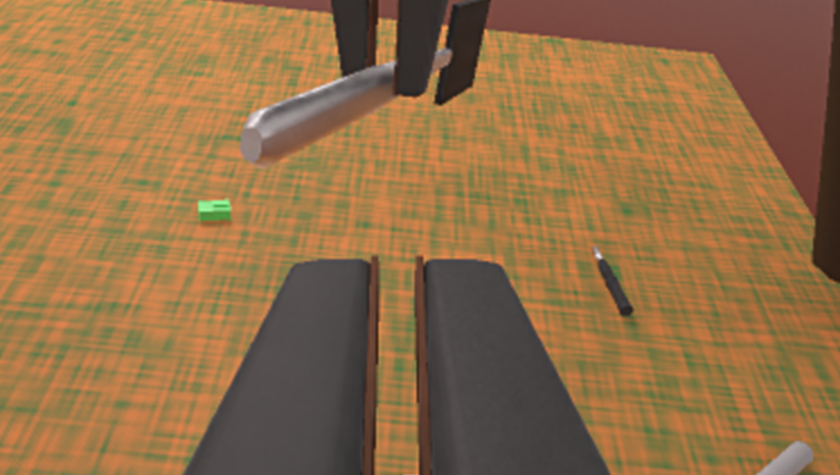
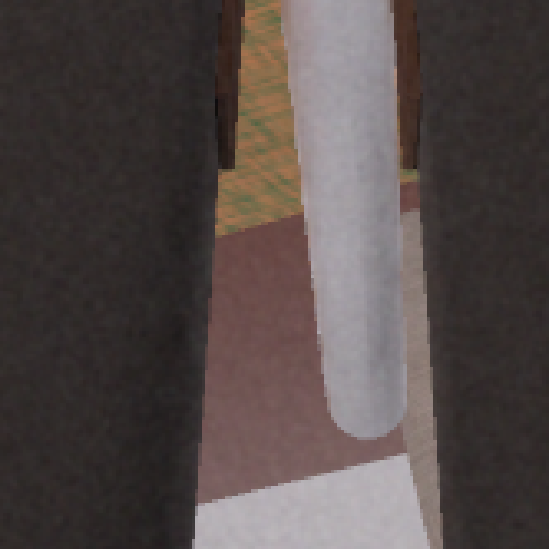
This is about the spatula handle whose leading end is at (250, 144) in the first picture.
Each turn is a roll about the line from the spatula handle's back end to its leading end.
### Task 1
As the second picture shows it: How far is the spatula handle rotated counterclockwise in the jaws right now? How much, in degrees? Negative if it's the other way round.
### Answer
8
